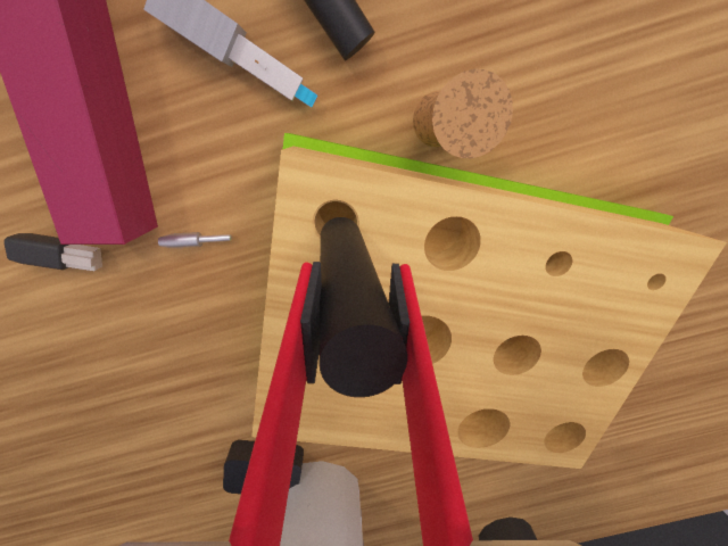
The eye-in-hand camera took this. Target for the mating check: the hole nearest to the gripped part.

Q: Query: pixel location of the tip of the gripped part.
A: [340, 237]
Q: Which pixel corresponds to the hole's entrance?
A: [335, 223]
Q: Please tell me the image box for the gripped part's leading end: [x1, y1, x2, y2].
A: [320, 217, 361, 256]
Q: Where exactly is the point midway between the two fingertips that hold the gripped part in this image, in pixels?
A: [355, 292]
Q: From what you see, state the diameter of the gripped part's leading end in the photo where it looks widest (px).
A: 41 px
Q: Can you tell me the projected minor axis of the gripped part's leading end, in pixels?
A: 39 px
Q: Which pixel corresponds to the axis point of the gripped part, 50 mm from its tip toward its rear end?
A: [349, 285]
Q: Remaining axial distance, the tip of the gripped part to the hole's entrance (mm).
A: Unclear from nearly end-on: roughly 0 to 5 mm. A side view would settle it.
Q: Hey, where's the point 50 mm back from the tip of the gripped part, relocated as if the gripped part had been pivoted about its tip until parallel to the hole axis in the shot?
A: [339, 286]
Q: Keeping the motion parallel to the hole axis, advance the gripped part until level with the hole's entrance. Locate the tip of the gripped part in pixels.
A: [340, 235]
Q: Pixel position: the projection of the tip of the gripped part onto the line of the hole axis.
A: [335, 224]
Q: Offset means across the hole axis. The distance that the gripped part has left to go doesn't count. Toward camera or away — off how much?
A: 5.5 mm away from the camera.
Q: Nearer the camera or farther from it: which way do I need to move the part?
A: Nearer the camera.
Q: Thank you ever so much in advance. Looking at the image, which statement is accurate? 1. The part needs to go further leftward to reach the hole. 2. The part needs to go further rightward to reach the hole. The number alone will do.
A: 1
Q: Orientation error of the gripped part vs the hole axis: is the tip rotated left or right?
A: left
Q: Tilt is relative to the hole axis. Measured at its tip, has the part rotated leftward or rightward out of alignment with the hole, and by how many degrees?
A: Leftward, 4°
